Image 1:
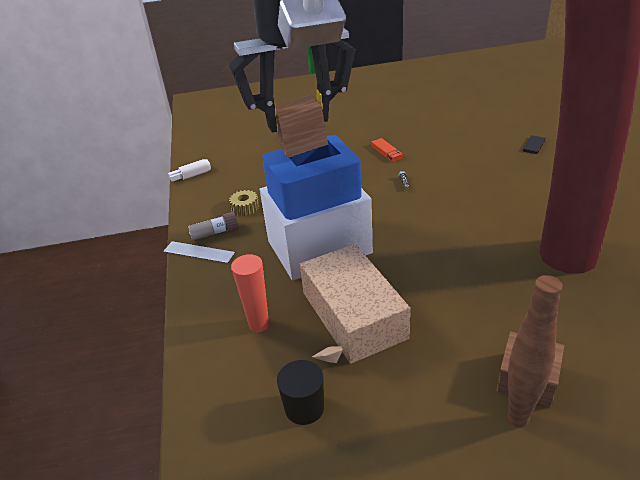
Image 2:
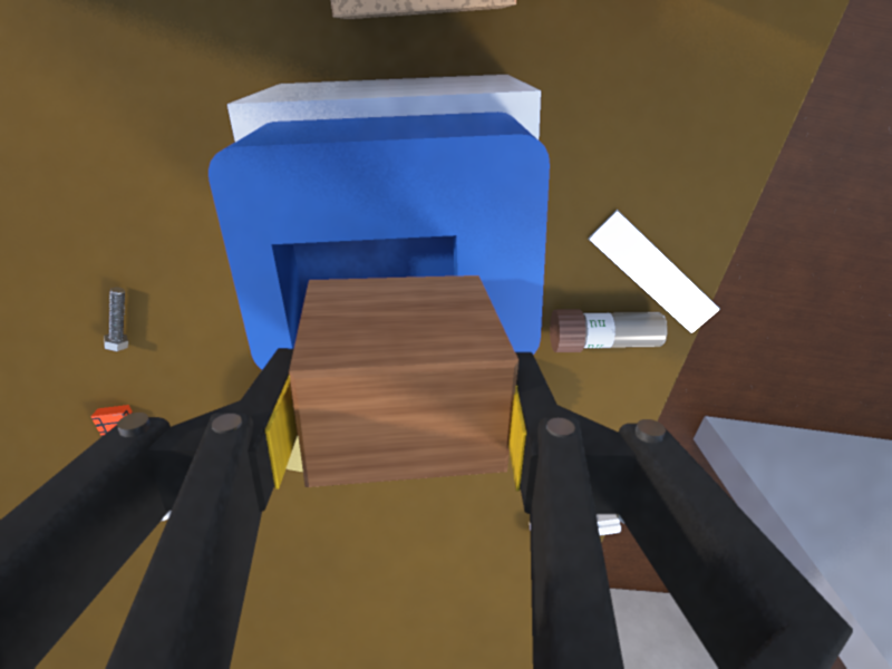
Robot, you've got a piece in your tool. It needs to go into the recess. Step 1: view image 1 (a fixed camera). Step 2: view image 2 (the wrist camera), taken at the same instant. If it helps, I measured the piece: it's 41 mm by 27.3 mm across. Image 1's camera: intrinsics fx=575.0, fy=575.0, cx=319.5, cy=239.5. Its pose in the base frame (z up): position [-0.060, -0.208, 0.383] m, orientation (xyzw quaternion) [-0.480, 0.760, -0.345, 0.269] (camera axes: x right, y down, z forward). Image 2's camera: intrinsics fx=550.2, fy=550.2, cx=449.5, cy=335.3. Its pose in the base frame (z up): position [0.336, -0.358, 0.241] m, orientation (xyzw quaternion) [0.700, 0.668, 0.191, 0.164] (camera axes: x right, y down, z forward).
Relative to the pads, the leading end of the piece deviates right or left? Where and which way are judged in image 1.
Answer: right
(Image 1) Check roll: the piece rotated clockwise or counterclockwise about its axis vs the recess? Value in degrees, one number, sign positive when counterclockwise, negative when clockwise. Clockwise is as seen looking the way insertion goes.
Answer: -3
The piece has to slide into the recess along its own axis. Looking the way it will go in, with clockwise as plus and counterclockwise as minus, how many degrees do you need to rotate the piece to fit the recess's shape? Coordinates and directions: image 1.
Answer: -3°
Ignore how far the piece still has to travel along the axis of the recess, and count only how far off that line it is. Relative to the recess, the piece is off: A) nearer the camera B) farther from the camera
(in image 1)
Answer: B
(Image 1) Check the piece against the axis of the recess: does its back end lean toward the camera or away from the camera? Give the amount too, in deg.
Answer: 1° toward
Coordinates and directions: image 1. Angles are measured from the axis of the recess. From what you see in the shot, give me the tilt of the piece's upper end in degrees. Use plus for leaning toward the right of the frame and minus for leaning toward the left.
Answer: -5°
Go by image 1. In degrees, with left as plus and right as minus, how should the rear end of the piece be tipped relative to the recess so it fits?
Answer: -5°
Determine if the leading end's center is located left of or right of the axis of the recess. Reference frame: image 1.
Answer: left
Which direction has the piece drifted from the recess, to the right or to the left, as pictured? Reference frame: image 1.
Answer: It has drifted to the left.
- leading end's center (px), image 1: (303, 145)
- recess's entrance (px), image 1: (312, 152)
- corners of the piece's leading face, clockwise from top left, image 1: (280, 146), (318, 133), (327, 145), (288, 158)
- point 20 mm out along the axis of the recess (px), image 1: (310, 133)
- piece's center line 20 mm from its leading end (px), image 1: (299, 127)
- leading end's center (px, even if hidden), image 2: (396, 325)
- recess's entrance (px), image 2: (371, 298)
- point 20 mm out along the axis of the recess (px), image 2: (364, 335)
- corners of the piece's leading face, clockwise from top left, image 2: (314, 282), (474, 277), (469, 363), (322, 371)
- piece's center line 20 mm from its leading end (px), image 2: (401, 366)
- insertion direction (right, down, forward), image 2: [-0.05, -0.48, 0.87]
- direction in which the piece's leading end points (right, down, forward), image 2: [-0.14, -0.48, 0.87]
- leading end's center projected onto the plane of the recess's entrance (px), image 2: (397, 312)
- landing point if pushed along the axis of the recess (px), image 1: (304, 152)
